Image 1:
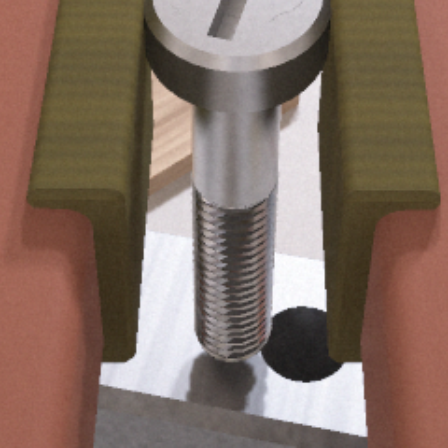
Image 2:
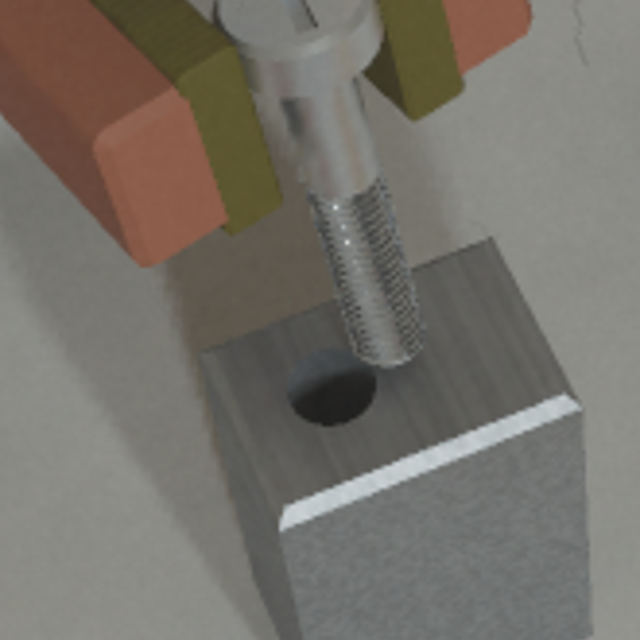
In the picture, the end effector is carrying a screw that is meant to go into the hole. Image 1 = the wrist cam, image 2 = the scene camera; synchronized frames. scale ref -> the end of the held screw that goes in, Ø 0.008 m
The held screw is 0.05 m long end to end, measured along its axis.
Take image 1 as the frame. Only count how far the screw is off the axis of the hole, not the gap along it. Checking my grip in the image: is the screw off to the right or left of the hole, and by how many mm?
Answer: Left, 7.4 mm
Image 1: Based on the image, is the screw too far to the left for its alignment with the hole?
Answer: Yes
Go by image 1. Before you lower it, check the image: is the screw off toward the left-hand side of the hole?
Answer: Yes
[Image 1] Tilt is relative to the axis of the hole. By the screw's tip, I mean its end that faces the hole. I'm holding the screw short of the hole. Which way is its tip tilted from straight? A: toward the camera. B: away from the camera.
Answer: B
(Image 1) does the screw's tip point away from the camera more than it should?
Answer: yes
